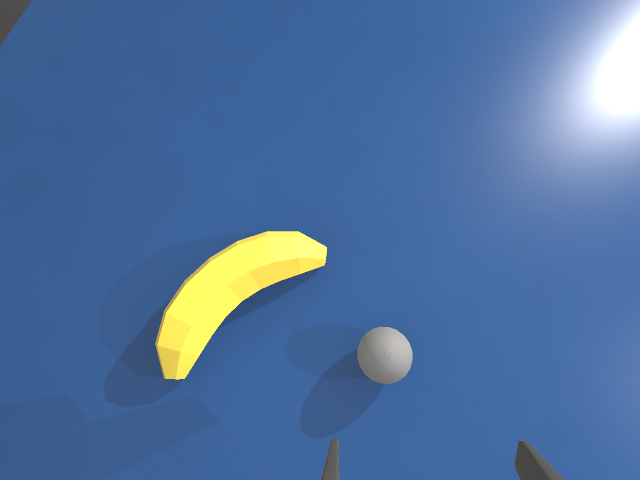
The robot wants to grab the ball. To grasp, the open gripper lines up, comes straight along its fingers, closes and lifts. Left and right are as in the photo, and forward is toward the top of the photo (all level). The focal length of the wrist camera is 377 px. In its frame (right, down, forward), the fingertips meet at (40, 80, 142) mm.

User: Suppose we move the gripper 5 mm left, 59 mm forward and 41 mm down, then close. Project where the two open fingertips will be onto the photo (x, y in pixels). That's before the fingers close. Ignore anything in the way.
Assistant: (324, 310) and (450, 310)

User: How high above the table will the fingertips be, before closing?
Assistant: 36 mm

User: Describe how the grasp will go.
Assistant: The fingers miss it, and close on air.

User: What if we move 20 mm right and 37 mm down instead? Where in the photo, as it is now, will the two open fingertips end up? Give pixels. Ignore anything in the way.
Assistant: (378, 434) and (521, 436)

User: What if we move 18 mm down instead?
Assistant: (337, 441) and (496, 443)

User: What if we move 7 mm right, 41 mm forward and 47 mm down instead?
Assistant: (348, 345) and (475, 346)

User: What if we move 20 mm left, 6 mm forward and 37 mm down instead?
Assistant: (294, 420) and (435, 422)
